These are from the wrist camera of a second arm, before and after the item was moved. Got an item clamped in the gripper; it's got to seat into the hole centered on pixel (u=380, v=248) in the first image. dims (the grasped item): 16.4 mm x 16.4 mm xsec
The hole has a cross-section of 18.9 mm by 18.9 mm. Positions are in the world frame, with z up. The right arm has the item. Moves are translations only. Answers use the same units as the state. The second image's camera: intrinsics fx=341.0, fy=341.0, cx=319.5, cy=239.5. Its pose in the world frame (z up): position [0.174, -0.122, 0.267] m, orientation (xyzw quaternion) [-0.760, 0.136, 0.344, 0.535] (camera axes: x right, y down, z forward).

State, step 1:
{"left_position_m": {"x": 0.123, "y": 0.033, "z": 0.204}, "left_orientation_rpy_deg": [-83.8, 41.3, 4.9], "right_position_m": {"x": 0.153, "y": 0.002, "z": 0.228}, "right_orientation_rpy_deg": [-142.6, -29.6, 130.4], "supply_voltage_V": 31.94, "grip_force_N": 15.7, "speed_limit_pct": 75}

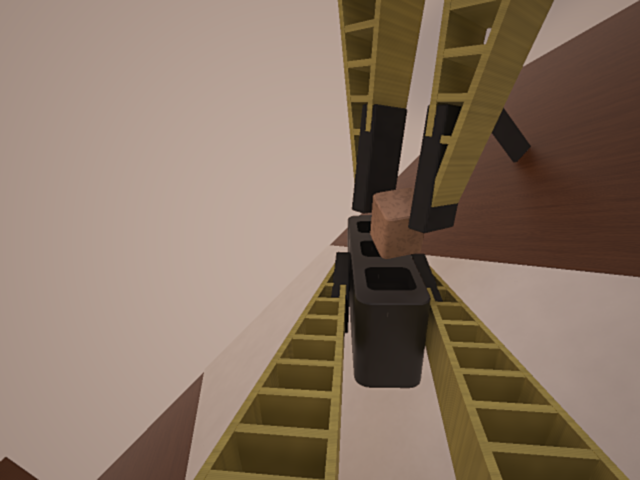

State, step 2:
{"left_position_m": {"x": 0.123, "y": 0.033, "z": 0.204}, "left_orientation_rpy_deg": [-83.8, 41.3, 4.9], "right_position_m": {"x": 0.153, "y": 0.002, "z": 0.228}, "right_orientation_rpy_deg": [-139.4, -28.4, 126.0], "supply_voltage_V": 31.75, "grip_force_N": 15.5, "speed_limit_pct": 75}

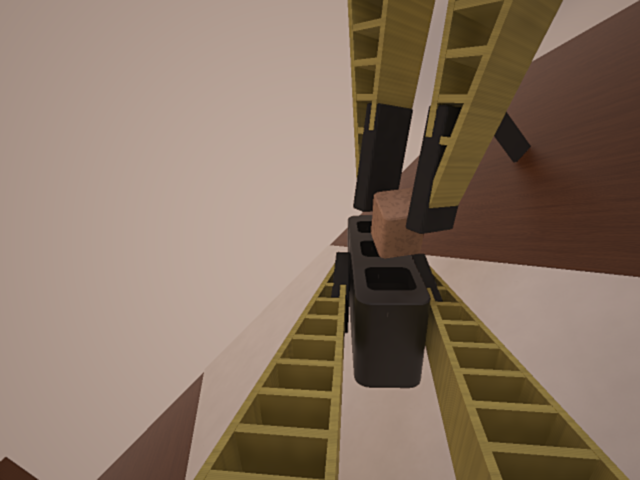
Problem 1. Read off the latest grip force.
15.5 N
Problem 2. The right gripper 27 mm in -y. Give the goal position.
{"x": 0.153, "y": -0.025, "z": 0.228}
